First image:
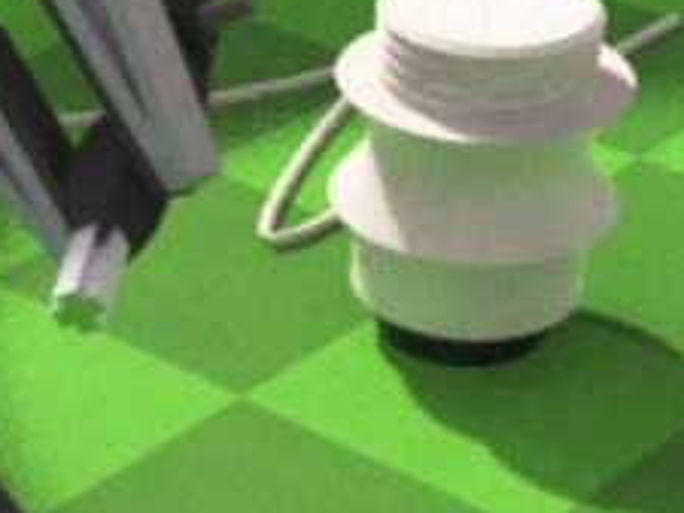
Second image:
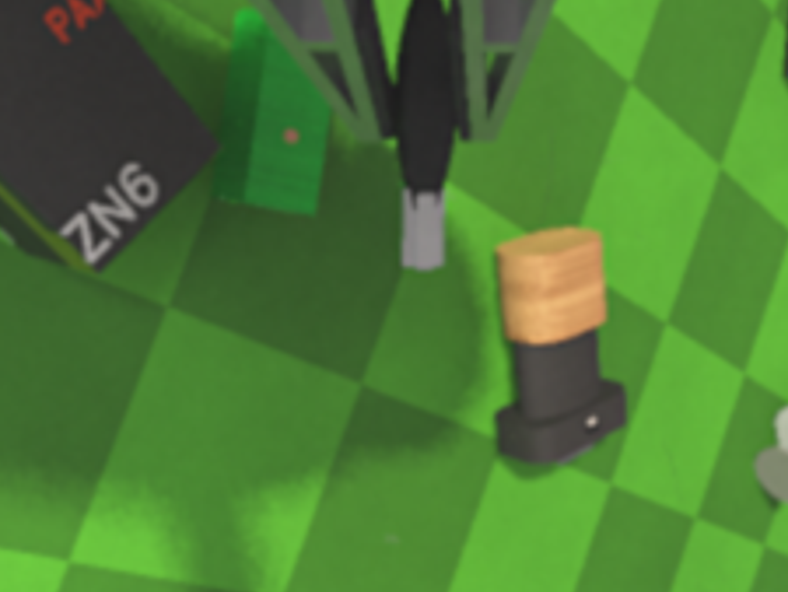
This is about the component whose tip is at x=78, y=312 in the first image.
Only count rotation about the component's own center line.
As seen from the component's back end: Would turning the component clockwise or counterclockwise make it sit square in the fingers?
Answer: clockwise
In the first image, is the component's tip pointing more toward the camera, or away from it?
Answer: toward
